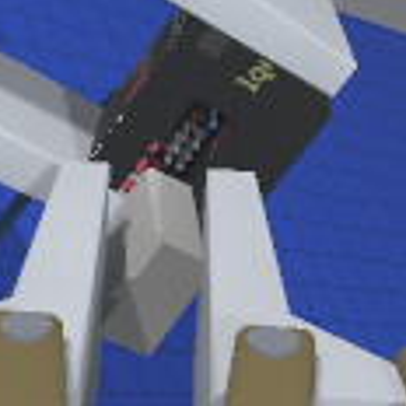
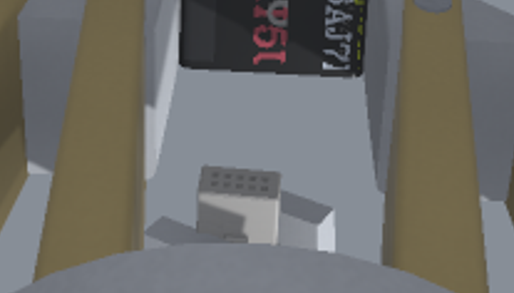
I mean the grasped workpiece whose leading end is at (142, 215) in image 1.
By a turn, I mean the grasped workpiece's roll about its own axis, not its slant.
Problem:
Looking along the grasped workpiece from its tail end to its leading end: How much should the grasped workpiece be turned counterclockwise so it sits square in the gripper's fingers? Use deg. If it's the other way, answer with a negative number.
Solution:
29
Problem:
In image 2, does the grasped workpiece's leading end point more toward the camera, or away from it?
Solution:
Toward
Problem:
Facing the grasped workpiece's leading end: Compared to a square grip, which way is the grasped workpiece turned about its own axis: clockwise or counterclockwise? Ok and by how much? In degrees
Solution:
29 deg counterclockwise
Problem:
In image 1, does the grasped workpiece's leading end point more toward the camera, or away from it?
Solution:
Away
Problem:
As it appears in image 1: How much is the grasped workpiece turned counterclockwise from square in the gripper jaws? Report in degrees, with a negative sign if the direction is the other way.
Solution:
-29
